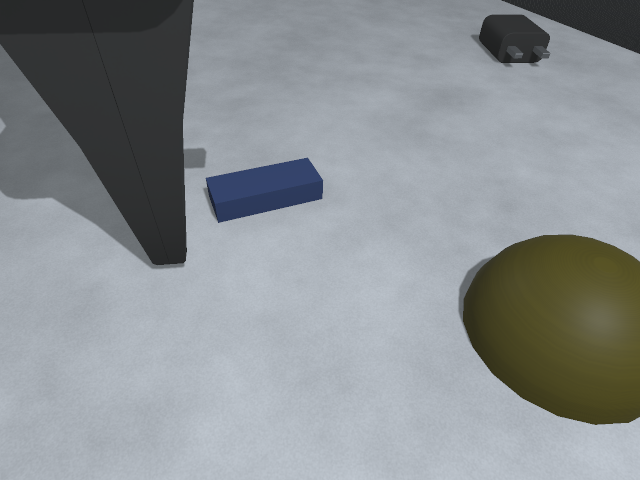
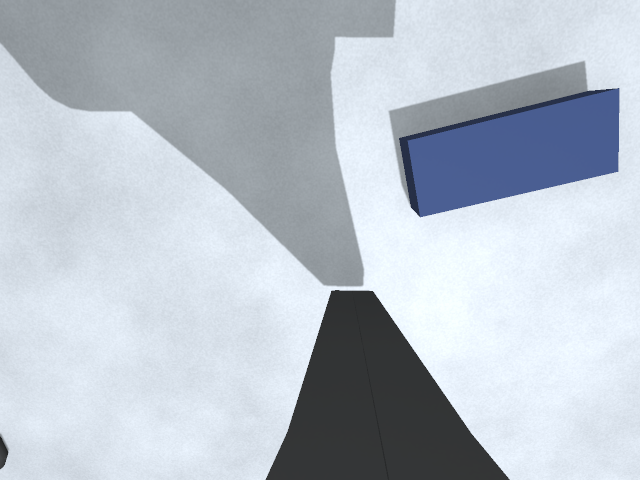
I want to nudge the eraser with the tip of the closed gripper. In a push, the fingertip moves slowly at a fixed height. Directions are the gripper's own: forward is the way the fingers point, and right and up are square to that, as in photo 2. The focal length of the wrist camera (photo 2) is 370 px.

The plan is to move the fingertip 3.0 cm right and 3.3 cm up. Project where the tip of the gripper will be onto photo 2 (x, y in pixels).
(459, 195)

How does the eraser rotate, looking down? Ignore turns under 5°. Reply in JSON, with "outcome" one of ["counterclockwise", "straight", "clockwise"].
{"outcome": "clockwise"}

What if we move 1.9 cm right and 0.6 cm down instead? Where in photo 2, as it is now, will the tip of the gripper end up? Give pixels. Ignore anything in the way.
(408, 313)
